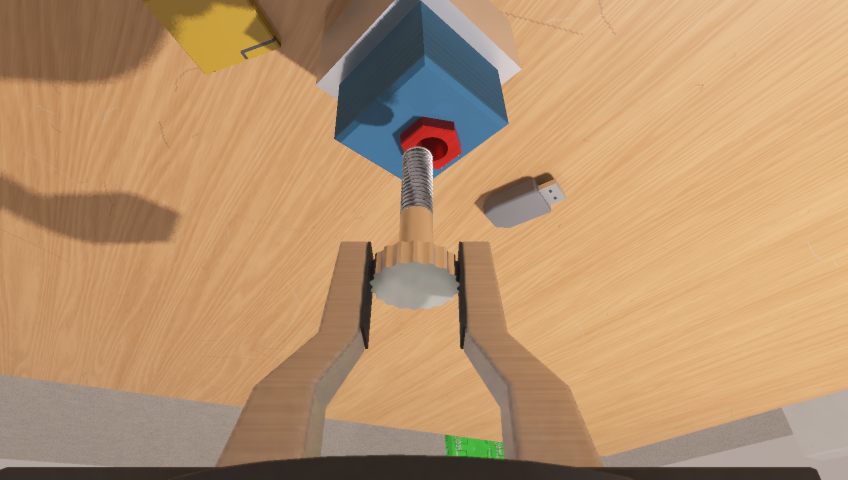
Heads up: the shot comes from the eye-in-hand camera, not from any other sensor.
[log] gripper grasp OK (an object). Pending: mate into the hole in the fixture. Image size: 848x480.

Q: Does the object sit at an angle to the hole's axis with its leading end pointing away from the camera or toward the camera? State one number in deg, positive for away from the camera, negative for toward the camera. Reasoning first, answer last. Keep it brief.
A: If it were straight, the object would be seen about 45° from end-on
It's seen about 43° from end-on
Its rear end leans 45 - 43 = 2° toward the camera, so its leading end points away from the camera
Answer: +2

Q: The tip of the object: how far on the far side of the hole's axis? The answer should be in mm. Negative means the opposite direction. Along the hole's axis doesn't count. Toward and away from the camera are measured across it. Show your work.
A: Leading end at (417, 156), hole at (431, 149)
Gap along the axis ≈ 10.7 mm
Pushed straight in, it lands at (416, 128)
Its miss has a component of 21.3 px toward the camera
Scale that way ≈ 2.65 px/mm
Offset = 21.3 / 2.65 = 8.0 mm
Answer: -8.0

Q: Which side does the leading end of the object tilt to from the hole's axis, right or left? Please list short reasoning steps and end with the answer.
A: Leading end at (417, 156)
30 mm back along its center line: (415, 249)
If it were straight, that would be at (421, 251)
The difference has a component of 5.9 px left
At about 4.43 px/mm, that's 5.9 / 4.43 = 1.3 mm
Its rear end leans asin(1.3 / 30) = 2° that way, so its leading end points right
Answer: Right

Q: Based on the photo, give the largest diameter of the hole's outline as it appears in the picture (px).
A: 33

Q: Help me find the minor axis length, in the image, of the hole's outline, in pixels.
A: 24

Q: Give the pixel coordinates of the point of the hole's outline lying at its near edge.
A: (431, 137)

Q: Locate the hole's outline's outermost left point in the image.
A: (415, 150)

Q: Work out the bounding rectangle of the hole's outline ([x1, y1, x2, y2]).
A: [415, 137, 448, 161]

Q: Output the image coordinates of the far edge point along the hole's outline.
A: (432, 161)

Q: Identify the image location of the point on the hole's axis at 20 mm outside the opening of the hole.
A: (435, 203)

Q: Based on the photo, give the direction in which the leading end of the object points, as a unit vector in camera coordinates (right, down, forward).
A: [0.00, -0.79, 0.61]
